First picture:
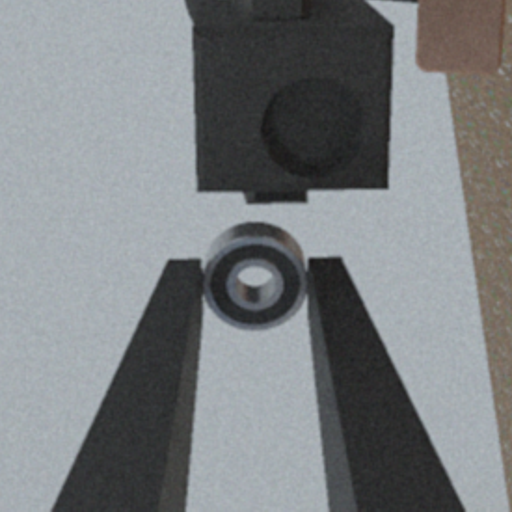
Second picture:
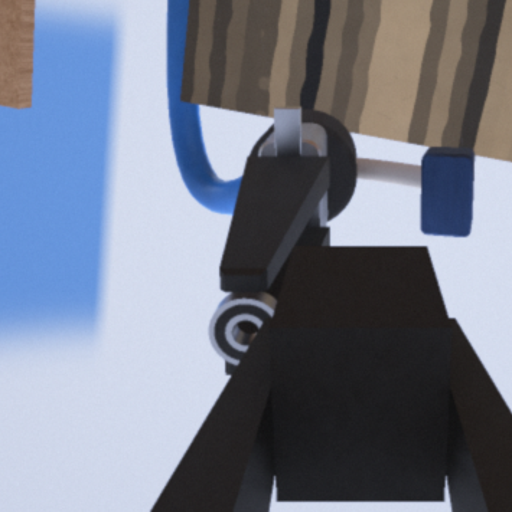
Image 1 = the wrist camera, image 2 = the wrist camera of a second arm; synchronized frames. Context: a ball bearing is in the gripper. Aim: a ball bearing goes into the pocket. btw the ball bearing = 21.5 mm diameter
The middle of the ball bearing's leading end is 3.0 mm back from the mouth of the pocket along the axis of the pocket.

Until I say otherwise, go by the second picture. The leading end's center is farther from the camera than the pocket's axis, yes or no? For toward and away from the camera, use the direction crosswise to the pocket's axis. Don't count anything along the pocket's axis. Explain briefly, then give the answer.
The second picture: leading end at [246, 333], pocket at [348, 298]
The first picture: leading end at [254, 268], pocket at [313, 128]
Let g be the gap along the axis, d the offset away from the second picture's camera, and s the offset to the right in the second picture
s ≈ -26.0 mm
In the second picture it looks -10.8 mm out along the axis: 0.46 g - 0.88 d - 0.16 s = -10.8
In the first picture it looks -20.4 mm across the axis (right is positive): -1.0 d + 0.07 s = -20.4
Solving: g = 3.0 mm, d = 18.6 mm
Answer: yes
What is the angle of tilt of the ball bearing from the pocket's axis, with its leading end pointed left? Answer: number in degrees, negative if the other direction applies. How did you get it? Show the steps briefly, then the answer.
Leading end at [246, 333]
10 mm back along its center line: [252, 316]
If it were straight, that would be at [252, 315]
The difference has a component of 0.2 px left
At about 3.32 px/mm, that's 0.2 / 3.32 = 0.1 mm
Its rear end leans asin(0.1 / 10) = 1° that way, so its leading end points right
Answer: -1
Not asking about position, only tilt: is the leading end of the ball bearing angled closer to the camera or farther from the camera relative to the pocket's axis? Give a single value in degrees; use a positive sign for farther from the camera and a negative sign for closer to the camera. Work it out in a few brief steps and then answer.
Leading end at [246, 333]
10 mm back along its center line: [252, 316]
If it were straight, that would be at [252, 315]
The difference has a component of 0.5 px farther from the camera
At about 2.97 px/mm, that's 0.5 / 2.97 = 0.2 mm
Its rear end leans asin(0.2 / 10) = 1° that way, so its leading end points closer to the camera
Answer: -1
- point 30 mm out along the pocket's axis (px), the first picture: [331, 186]
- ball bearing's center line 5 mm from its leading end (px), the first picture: [255, 280]
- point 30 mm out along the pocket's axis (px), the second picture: [350, 255]
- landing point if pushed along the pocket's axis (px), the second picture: [243, 338]
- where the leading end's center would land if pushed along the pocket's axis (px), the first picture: [254, 261]
